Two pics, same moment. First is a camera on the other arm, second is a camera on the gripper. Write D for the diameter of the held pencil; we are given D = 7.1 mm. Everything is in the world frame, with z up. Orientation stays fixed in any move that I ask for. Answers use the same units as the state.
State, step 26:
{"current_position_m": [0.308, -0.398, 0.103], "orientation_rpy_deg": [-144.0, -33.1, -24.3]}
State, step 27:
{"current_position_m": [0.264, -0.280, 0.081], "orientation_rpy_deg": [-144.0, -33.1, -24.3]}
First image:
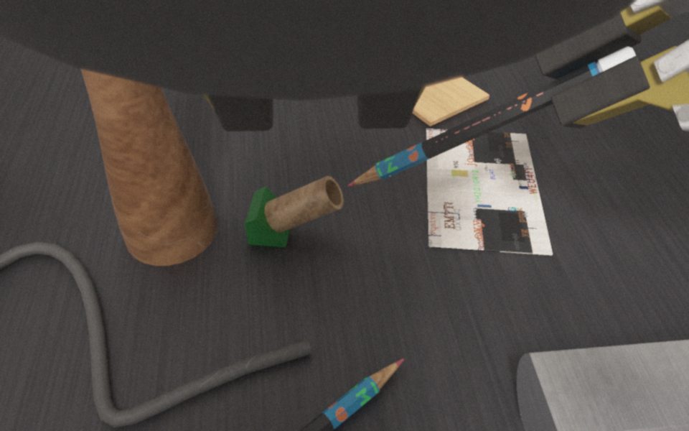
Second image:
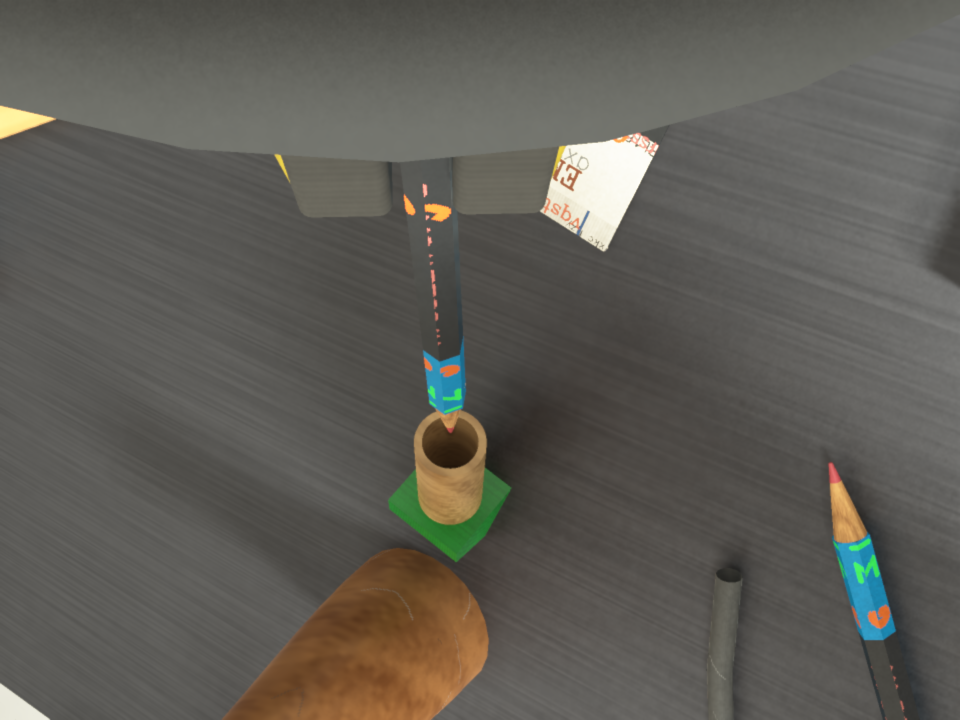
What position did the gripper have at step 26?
[0.308, -0.398, 0.103]
